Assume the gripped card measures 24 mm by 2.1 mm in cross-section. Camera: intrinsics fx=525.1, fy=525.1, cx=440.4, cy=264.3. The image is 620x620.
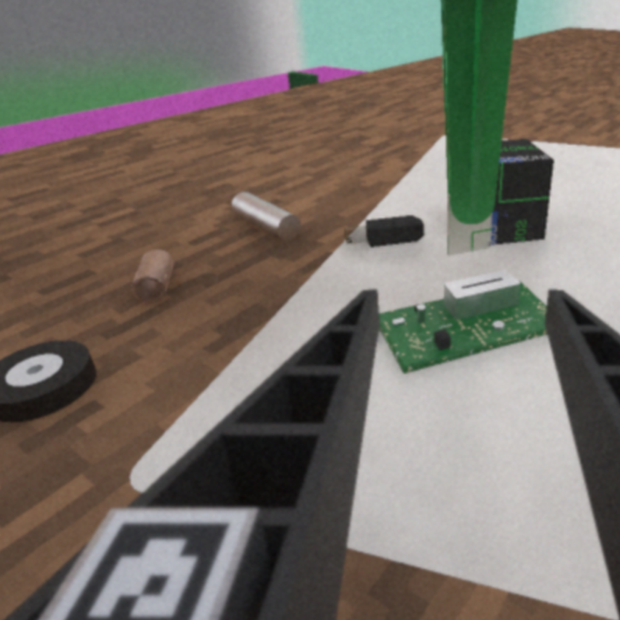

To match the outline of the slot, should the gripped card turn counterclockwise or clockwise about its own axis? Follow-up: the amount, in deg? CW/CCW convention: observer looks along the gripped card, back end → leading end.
Clockwise, 2°
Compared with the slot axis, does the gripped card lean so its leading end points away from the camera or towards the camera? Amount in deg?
Towards, 4°
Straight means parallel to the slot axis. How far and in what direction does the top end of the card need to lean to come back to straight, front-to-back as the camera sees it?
4° toward the camera
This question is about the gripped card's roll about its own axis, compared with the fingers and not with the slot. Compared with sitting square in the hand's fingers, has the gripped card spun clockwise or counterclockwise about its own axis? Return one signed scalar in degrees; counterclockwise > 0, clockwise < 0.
20
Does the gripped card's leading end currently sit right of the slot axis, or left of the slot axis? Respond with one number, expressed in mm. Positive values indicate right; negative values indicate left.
-7.6
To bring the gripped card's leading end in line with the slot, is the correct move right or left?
Right
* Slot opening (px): [482, 283]
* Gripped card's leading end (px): [469, 251]
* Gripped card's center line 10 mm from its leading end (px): [469, 233]
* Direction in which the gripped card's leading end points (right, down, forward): [0.01, 0.90, 0.43]
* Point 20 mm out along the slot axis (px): [484, 250]
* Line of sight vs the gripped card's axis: 66°
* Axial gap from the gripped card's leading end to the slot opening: 19.8 mm
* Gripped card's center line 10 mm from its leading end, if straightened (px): [469, 233]
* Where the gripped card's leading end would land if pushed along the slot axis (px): [467, 284]
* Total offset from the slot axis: 7.8 mm
